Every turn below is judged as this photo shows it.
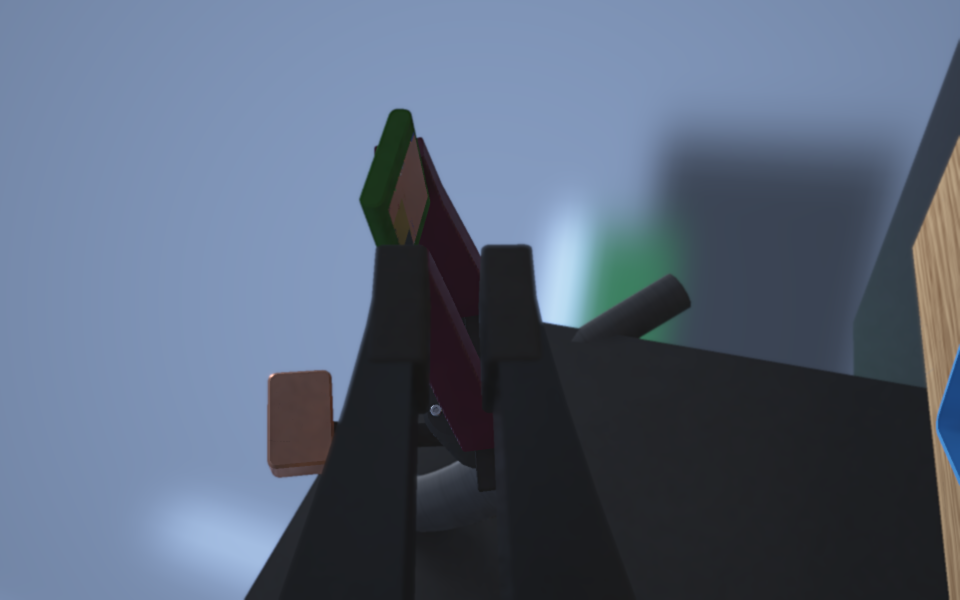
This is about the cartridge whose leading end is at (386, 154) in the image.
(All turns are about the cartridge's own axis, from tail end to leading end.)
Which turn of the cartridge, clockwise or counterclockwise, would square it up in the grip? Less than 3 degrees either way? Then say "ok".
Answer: Counterclockwise
